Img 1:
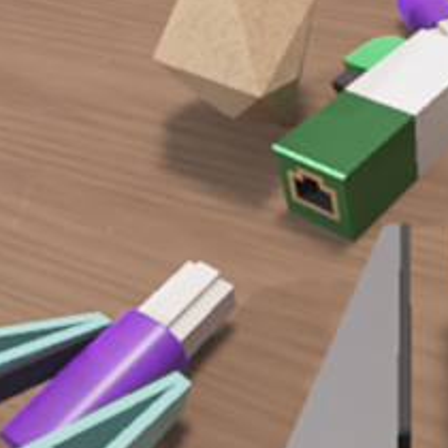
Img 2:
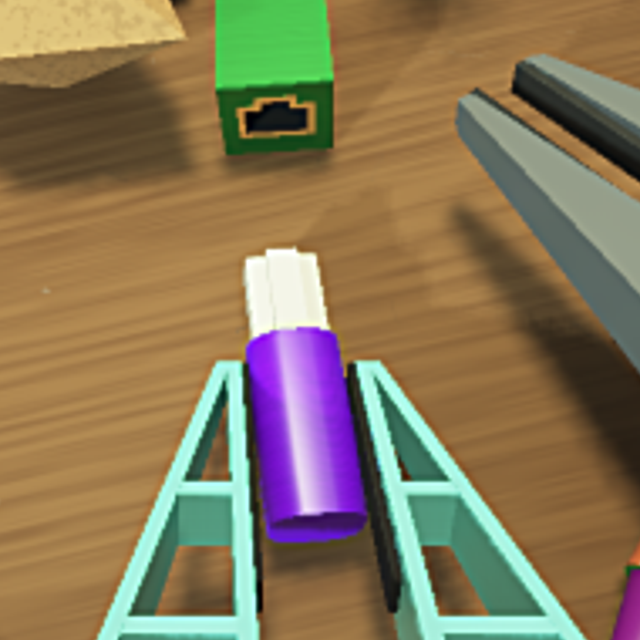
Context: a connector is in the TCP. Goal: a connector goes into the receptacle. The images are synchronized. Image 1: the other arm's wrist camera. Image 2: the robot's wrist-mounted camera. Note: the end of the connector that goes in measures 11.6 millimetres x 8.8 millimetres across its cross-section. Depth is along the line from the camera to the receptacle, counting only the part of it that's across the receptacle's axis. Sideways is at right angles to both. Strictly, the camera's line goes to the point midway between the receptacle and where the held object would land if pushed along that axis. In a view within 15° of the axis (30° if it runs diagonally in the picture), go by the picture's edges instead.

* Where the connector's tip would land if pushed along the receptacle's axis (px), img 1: [311, 197]
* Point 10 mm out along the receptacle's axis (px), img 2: [278, 164]
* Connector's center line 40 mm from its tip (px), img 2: [313, 505]
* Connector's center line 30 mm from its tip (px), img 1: [96, 400]
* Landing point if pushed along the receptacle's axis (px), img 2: [272, 124]
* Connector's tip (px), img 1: [213, 283]
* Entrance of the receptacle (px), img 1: [313, 195]
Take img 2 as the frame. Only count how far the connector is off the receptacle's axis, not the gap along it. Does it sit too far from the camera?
Yes.
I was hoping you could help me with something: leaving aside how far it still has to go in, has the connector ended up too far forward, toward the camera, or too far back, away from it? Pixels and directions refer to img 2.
back
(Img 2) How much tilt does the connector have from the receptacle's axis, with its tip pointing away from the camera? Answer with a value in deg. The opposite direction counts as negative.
1
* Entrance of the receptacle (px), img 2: [276, 120]
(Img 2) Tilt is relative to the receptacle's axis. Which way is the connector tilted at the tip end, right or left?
Left
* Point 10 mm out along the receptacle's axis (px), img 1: [283, 221]
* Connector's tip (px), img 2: [279, 265]
